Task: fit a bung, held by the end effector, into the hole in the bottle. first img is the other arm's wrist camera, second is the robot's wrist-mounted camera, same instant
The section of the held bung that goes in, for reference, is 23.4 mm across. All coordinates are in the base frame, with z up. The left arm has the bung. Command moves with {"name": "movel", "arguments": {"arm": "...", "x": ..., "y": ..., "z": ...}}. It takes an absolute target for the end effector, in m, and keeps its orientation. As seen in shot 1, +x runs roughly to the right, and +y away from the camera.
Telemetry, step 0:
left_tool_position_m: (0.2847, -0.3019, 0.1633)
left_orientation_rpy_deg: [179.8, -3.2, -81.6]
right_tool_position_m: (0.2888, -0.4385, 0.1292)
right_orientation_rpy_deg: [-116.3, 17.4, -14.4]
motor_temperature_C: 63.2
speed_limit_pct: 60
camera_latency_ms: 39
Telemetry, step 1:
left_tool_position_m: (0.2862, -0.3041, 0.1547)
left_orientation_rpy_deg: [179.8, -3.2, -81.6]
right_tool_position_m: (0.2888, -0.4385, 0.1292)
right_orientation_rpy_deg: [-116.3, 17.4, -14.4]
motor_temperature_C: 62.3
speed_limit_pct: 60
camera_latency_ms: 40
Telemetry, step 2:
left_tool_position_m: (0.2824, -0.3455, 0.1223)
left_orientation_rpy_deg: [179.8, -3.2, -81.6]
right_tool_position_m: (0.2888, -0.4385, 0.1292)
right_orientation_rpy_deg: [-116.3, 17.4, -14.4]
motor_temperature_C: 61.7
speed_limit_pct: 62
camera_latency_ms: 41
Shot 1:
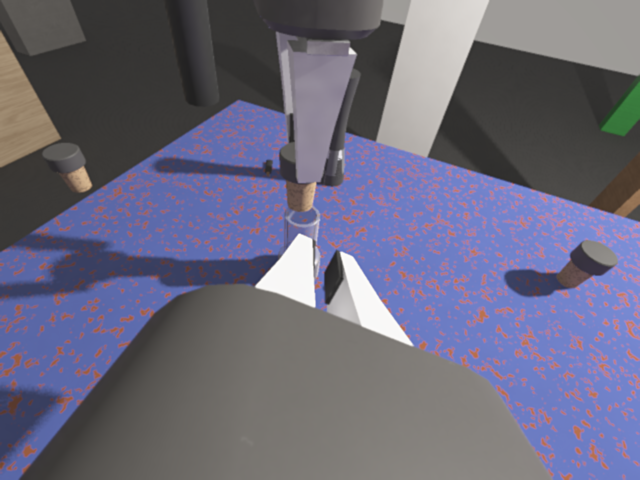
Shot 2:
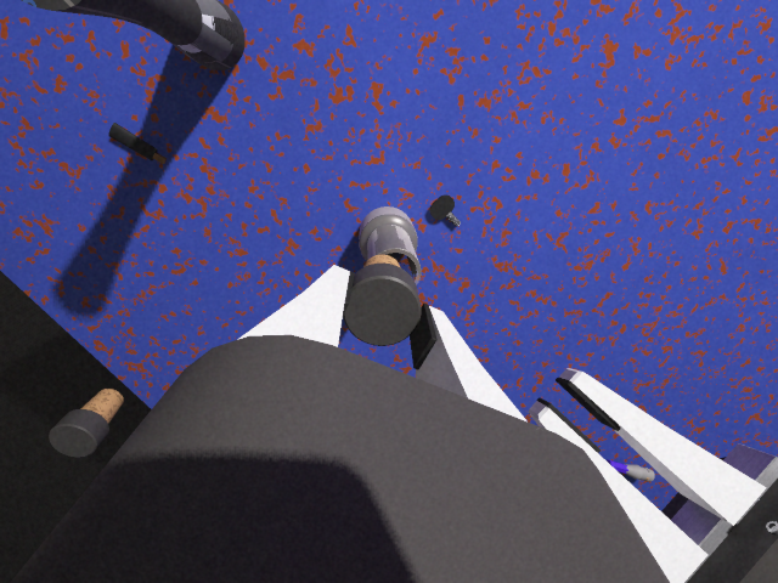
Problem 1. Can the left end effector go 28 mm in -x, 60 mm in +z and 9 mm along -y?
{"name": "movel", "arguments": {"arm": "left", "x": 0.2544, "y": -0.3545, "z": 0.1823}}
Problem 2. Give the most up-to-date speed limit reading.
62%
